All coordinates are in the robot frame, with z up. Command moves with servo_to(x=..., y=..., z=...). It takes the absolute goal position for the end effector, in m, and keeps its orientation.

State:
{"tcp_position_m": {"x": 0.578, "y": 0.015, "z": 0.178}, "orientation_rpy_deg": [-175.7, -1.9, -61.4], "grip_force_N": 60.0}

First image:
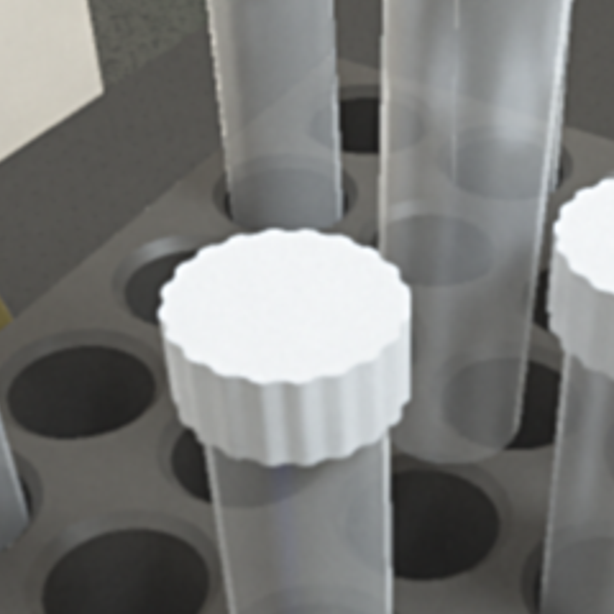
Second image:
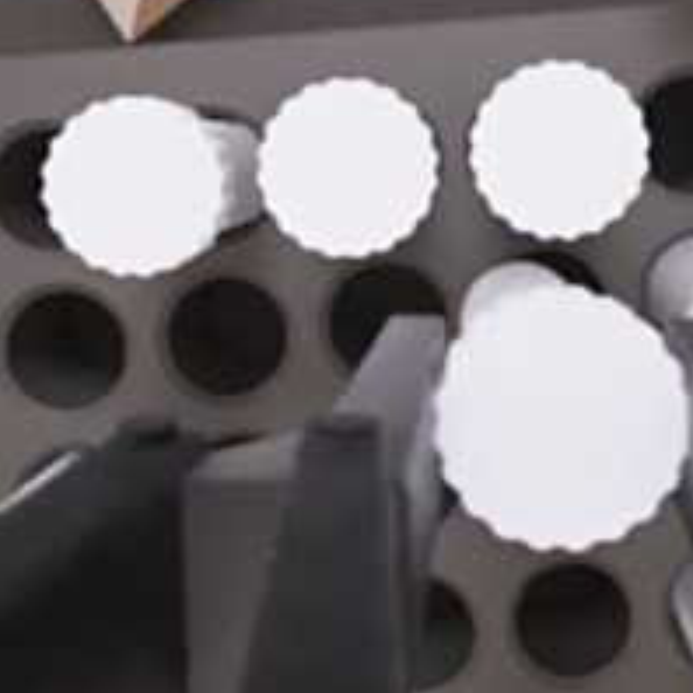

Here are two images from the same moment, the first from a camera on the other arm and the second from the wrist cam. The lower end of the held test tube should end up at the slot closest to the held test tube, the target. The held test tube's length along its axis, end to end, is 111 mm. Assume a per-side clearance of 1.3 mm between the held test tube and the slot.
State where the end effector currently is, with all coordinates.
{"x": 0.578, "y": 0.015, "z": 0.178}
